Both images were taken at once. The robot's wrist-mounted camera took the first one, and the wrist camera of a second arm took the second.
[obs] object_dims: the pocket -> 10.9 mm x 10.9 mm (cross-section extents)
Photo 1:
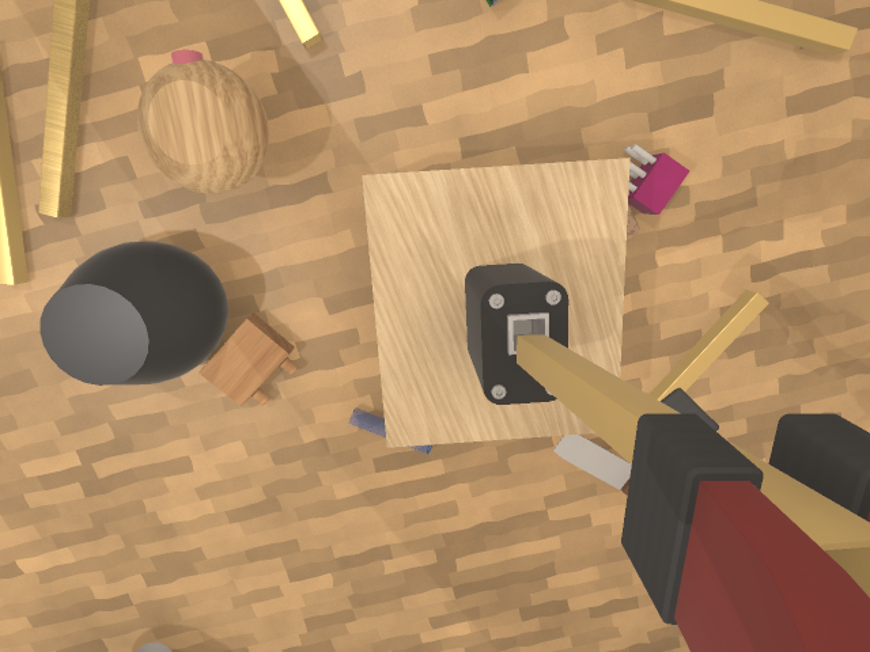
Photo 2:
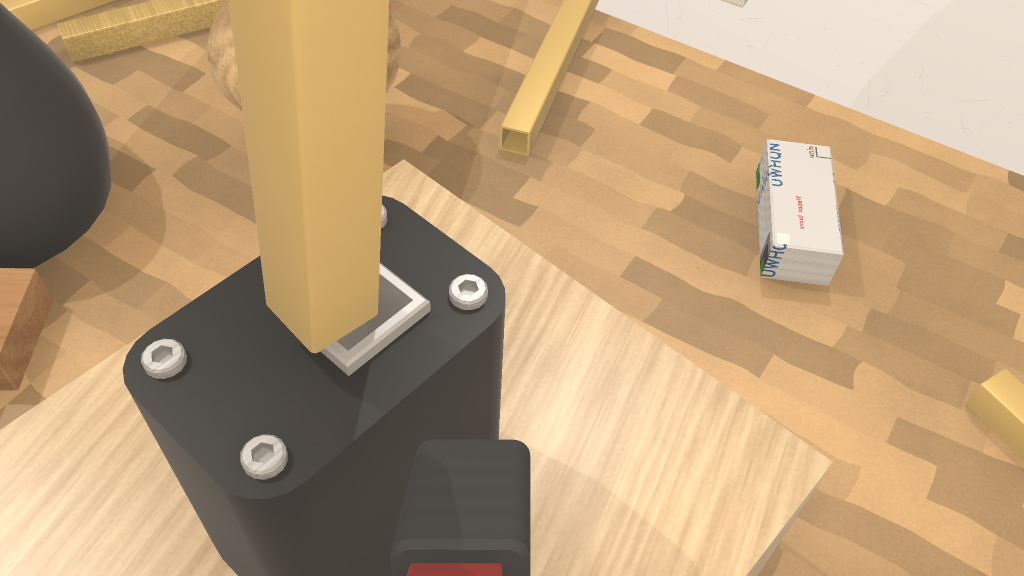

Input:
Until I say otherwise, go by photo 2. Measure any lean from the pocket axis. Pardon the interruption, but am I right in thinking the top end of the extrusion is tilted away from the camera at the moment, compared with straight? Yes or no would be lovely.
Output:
No
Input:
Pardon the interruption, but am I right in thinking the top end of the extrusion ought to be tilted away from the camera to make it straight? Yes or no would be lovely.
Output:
Yes
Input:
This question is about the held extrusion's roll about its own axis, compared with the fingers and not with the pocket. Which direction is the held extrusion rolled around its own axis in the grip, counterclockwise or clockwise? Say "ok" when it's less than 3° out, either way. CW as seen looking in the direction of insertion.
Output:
ok
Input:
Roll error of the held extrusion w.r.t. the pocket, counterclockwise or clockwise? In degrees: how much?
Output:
Clockwise, 3.5°
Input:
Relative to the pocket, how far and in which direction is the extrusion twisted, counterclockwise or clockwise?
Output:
It's twisted 3.5° clockwise.
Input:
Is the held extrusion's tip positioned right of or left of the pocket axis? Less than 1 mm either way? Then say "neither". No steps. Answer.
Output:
Left
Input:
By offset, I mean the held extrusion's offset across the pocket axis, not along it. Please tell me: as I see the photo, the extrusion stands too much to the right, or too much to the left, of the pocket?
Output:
Too much to the left
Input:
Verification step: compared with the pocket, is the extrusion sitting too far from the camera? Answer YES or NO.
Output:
NO
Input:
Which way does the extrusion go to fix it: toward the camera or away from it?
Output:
Away from the camera, 2.3 mm.
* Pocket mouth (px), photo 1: (529, 334)
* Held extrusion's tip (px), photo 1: (531, 349)
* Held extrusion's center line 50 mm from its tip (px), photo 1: (596, 396)
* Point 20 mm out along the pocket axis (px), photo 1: (544, 352)
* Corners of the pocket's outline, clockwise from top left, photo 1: (513, 320), (545, 318), (544, 348), (513, 350)
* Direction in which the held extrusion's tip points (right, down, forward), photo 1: [-0.10, -0.19, 0.98]
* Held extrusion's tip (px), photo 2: (322, 307)
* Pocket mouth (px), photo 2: (352, 300)
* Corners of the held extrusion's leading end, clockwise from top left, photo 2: (263, 302), (330, 263), (380, 313), (313, 355)
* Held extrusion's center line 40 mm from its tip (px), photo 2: (310, 36)
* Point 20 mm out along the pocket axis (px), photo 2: (333, 189)
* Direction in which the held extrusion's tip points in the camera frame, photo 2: [-0.15, 0.61, 0.78]
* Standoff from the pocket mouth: 2.7 mm
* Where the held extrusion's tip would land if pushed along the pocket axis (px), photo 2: (325, 320)
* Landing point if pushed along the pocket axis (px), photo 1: (529, 346)
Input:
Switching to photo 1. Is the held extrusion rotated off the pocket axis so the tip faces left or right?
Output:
Left
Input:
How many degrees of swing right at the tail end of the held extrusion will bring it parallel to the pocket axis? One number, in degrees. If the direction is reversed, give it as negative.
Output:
-4.3
